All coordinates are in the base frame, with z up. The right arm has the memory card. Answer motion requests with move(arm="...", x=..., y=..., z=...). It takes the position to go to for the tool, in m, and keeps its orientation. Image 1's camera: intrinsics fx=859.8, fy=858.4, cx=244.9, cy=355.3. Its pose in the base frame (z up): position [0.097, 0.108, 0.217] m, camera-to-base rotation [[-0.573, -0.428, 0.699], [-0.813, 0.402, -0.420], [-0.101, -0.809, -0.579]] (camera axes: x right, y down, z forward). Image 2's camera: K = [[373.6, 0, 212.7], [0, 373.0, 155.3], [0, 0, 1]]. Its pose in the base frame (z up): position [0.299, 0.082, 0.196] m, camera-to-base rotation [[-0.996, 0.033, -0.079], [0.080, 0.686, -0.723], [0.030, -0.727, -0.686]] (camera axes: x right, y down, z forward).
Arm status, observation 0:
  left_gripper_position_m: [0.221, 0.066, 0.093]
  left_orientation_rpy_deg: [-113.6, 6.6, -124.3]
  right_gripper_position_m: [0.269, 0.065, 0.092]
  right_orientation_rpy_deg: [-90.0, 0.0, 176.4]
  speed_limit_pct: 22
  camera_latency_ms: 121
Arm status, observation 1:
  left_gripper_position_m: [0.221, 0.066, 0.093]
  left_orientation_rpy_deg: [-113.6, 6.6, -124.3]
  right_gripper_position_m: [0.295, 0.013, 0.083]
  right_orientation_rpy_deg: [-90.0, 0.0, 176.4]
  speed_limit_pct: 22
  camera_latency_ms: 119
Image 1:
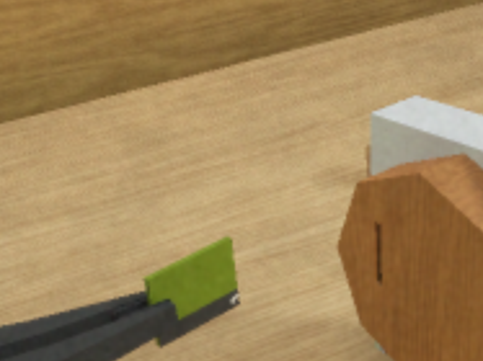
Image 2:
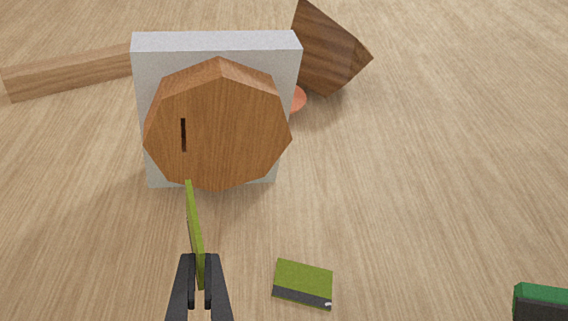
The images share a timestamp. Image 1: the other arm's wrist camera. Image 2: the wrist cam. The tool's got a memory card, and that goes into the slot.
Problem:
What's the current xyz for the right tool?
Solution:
[0.295, 0.013, 0.083]
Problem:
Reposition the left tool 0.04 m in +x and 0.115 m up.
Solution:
move(arm="left", x=0.261, y=0.066, z=0.208)
